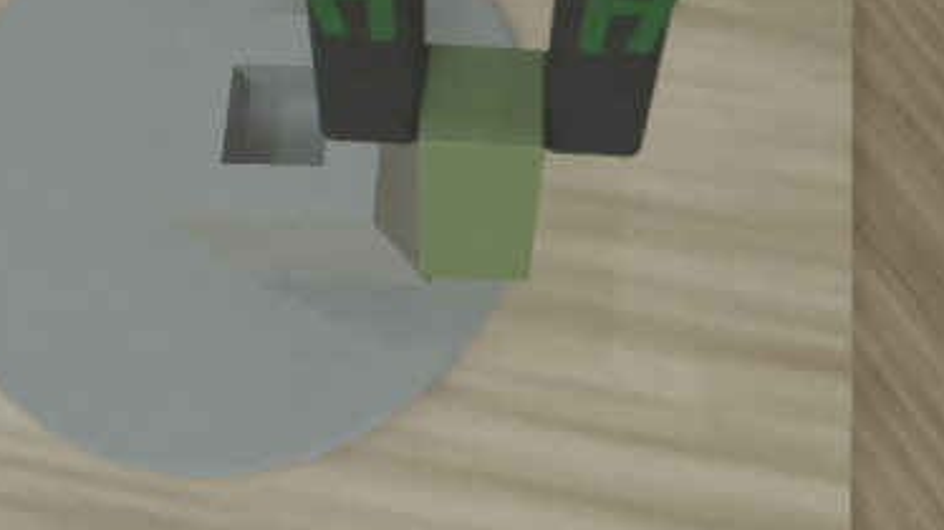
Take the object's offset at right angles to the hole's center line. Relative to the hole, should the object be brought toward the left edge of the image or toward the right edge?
It should be brought toward the left edge.
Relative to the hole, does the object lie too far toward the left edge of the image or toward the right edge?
It lies too far toward the right edge.
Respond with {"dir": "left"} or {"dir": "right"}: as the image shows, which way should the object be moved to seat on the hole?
{"dir": "left"}
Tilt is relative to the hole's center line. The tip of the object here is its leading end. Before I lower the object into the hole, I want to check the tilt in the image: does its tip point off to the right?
No
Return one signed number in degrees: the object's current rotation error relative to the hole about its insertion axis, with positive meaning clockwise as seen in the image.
-2.6
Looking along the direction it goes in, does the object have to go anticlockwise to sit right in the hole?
No
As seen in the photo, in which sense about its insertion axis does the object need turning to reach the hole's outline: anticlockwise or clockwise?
clockwise
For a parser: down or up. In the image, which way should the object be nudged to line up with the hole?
up
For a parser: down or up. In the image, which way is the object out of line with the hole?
down
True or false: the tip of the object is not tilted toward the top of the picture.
True
